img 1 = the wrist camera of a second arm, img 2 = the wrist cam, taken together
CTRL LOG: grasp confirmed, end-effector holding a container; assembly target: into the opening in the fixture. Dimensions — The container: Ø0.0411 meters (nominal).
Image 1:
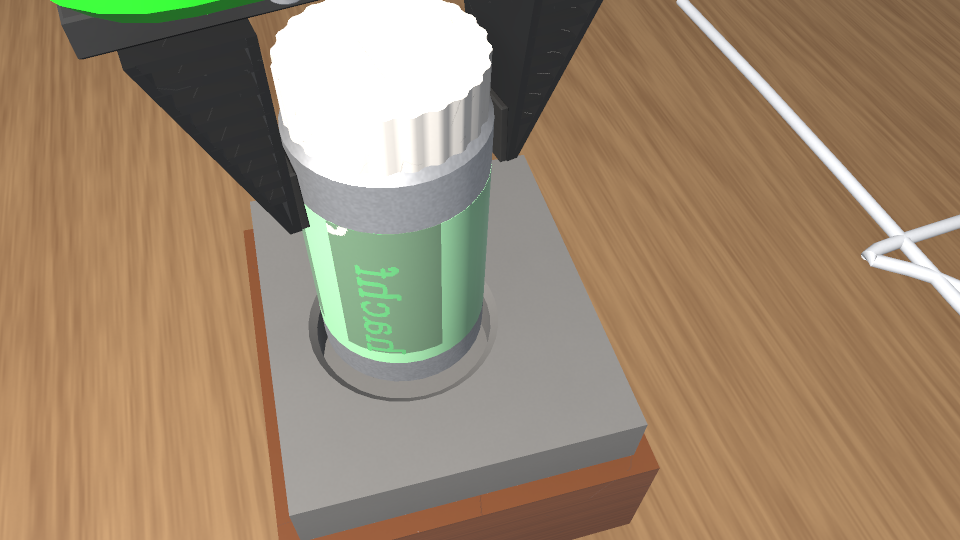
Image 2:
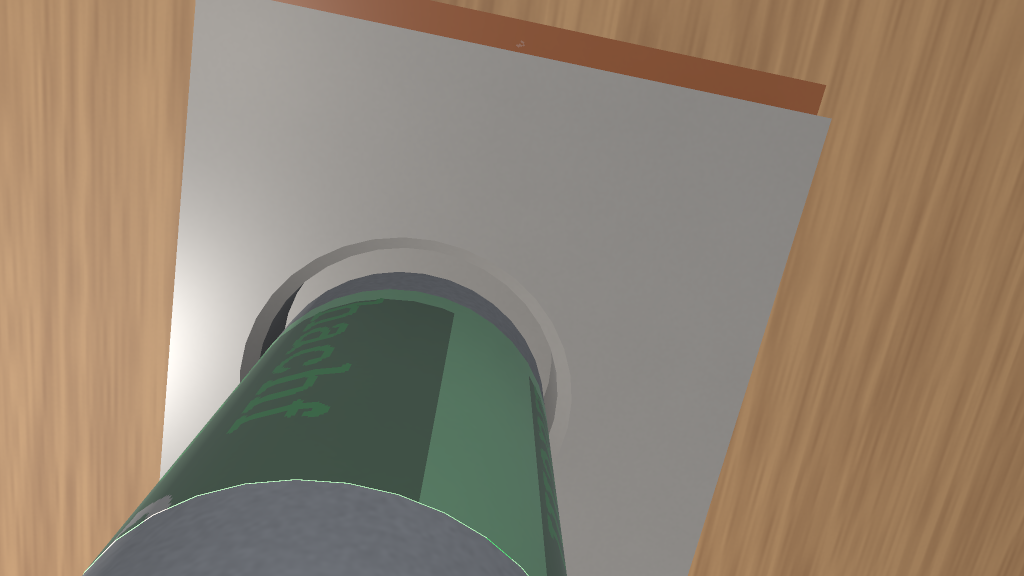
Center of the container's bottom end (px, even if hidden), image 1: (404, 317)
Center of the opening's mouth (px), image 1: (404, 317)
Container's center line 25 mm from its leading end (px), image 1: (399, 257)
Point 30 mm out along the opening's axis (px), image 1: (398, 244)
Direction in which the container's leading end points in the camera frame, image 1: [-0.03, 0.62, 0.78]
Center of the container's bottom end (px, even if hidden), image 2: (406, 399)
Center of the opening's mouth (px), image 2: (406, 399)
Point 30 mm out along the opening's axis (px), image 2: (374, 513)
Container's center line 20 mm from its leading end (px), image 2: (387, 468)
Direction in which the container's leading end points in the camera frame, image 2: [-0.01, -0.29, 0.96]
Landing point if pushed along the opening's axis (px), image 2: (406, 399)
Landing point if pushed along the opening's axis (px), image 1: (404, 317)
